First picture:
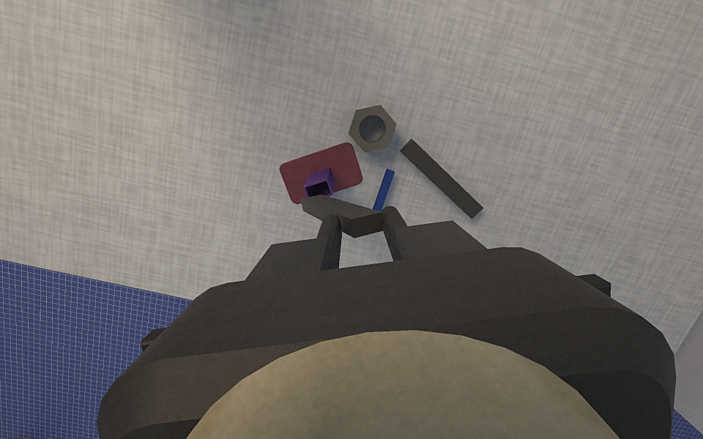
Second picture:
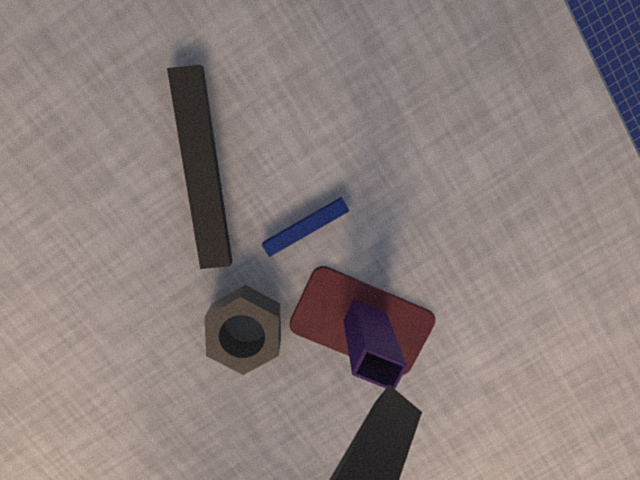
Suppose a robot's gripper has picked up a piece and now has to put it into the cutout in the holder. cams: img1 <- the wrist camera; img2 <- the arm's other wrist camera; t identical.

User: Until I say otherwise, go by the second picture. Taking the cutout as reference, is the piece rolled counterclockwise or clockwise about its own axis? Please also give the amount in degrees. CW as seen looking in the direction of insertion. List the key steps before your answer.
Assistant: Across its leading end, its midline runs from (382, 392) to (415, 420)
Matched to the cutout, that would run from (380, 395) to (417, 417)
So it's rolled about 10° clockwise
Final answer: Clockwise, 10°

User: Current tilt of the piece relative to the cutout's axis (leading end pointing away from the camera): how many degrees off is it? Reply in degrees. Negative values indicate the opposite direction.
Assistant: 14

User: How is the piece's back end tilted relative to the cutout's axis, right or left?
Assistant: Left
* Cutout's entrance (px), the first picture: (318, 190)
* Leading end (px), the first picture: (312, 202)
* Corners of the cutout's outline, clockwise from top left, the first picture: (305, 187), (326, 180), (331, 193), (310, 200)
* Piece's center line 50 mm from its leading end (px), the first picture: (333, 211)
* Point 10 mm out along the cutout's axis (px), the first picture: (317, 193)
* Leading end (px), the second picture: (398, 406)
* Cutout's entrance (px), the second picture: (379, 370)
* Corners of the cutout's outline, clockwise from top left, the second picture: (366, 351), (403, 366), (392, 388), (355, 373)
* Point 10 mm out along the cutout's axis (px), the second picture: (382, 381)
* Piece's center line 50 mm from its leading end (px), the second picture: (368, 472)
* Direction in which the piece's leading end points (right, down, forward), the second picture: [0.31, -0.09, 0.95]
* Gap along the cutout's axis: 30.1 mm
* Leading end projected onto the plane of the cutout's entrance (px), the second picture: (387, 369)
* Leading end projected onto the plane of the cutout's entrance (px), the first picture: (315, 193)

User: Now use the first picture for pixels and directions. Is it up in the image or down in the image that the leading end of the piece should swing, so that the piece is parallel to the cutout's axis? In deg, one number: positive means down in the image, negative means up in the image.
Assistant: -7
